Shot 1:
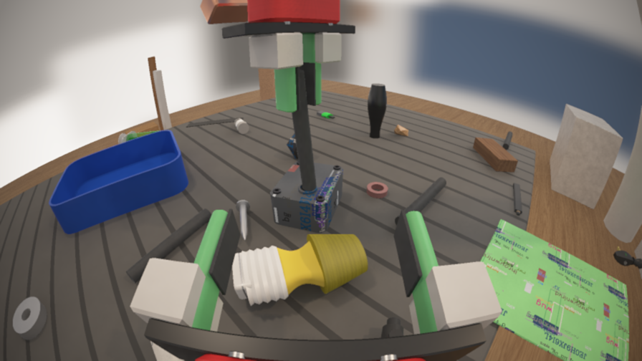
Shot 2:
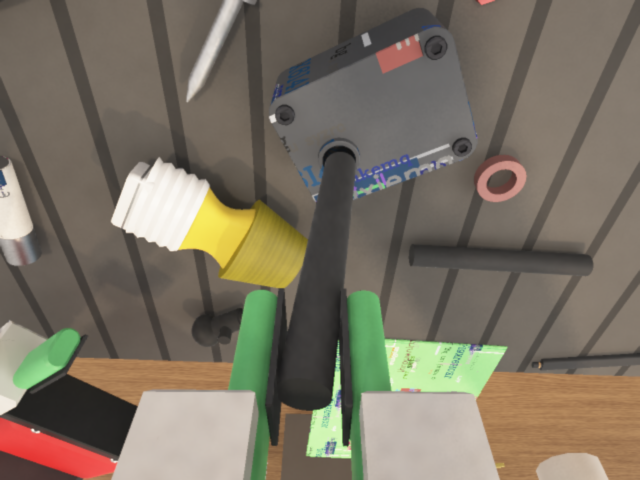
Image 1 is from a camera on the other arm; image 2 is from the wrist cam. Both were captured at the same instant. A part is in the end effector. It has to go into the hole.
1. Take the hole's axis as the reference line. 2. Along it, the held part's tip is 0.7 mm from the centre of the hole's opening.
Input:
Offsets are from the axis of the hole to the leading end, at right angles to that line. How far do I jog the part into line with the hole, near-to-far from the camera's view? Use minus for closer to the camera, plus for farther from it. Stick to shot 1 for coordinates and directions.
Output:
+1 mm
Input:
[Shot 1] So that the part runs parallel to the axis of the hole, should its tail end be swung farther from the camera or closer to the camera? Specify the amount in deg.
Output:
Farther, 4 degrees
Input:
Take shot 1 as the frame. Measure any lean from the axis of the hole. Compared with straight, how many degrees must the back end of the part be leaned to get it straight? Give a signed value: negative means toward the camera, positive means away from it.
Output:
+4°
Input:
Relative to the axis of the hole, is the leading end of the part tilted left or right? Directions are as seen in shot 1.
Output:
Right
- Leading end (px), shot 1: [309, 186]
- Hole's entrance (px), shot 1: [307, 186]
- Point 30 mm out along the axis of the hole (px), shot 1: [306, 150]
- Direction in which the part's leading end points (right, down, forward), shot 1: [0.08, 0.81, 0.58]
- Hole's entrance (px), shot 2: [339, 160]
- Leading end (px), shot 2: [340, 166]
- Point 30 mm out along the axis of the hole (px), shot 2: [342, 212]
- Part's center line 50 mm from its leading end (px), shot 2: [324, 264]
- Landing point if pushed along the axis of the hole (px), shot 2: [340, 165]
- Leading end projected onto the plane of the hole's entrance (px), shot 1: [309, 187]
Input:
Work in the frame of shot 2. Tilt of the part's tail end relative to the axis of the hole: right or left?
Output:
Left
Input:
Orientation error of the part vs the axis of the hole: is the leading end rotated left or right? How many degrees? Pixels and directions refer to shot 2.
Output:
Right, 6 degrees
